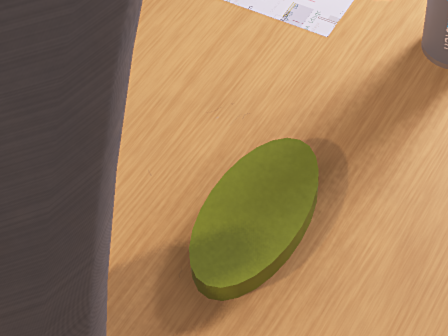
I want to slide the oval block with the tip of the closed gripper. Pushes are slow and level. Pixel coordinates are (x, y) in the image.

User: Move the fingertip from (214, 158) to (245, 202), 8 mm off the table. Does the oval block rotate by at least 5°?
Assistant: No
